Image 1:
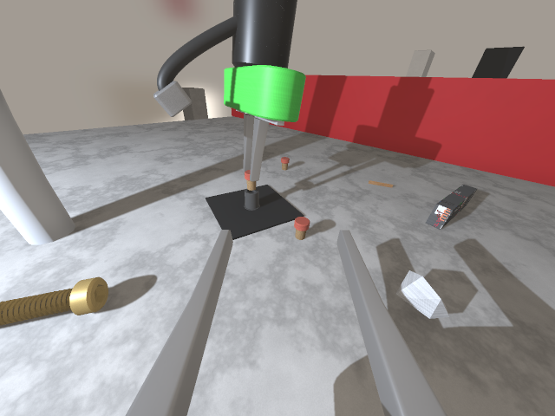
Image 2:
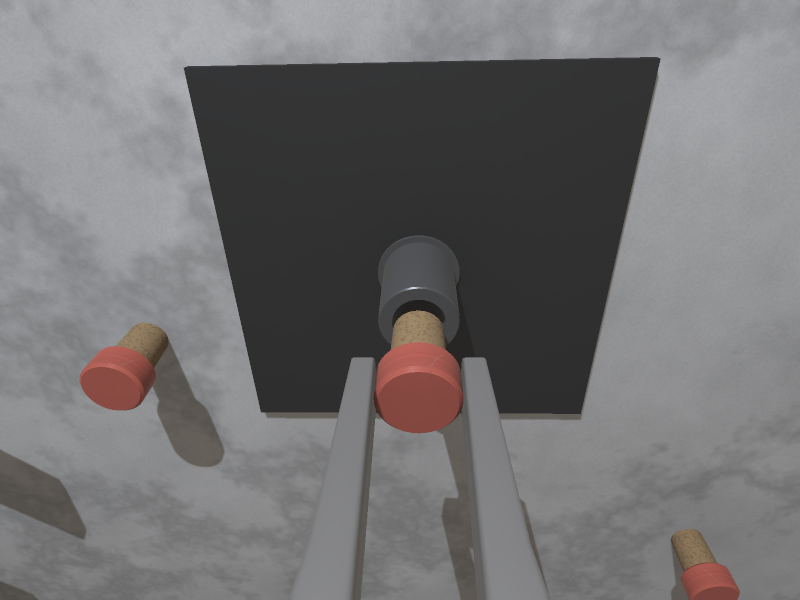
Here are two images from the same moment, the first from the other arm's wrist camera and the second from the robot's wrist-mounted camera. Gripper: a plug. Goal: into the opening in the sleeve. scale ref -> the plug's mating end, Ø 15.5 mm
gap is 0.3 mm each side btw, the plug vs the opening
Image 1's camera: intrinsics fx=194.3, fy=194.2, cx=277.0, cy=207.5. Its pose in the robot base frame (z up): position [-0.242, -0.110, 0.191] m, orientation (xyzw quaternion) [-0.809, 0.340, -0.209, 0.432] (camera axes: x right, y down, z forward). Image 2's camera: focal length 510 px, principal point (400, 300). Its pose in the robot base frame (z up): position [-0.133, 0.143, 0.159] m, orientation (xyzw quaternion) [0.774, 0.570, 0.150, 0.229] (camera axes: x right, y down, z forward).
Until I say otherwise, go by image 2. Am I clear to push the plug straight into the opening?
Yes. It's lined up and straight, so slide it straight in.
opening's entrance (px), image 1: (251, 190)
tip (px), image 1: (251, 188)
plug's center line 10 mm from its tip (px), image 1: (251, 183)
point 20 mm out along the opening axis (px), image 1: (251, 180)
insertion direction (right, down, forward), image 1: [-0.04, 0.84, 0.54]
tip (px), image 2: (418, 331)
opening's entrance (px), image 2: (418, 322)
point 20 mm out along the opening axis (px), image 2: (419, 365)
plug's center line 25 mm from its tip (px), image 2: (418, 390)
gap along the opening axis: 4.5 mm
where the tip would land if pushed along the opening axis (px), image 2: (418, 323)
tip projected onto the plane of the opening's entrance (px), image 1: (251, 190)
